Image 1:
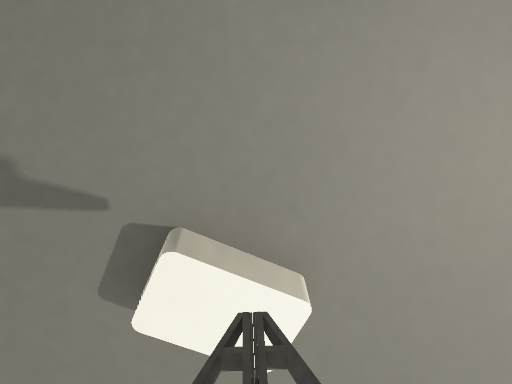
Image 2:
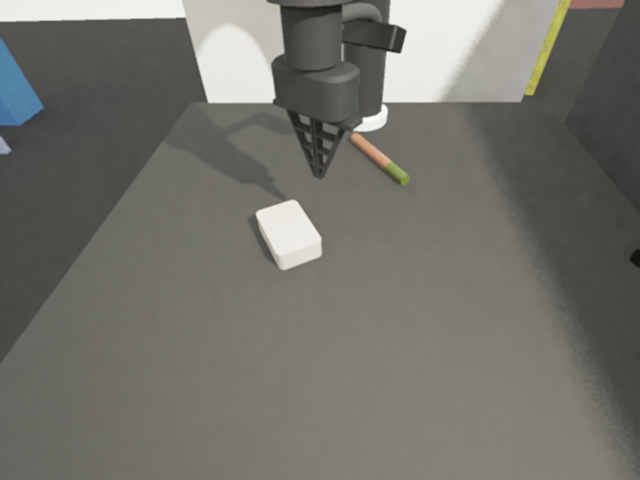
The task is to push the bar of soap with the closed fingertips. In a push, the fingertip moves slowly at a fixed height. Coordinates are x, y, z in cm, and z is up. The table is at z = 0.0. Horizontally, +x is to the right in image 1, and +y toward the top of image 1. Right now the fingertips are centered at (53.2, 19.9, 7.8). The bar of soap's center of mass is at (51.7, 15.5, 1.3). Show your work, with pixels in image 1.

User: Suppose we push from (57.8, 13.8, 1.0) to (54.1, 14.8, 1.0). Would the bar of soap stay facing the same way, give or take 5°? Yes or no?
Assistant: Center of mass: (222, 301)
Path: (327, 319) to (266, 307)
Looking along the push, its line passes 0.1 cm left of the center of mass.
That leaves almost no lever to turn it.
Answer: Yes
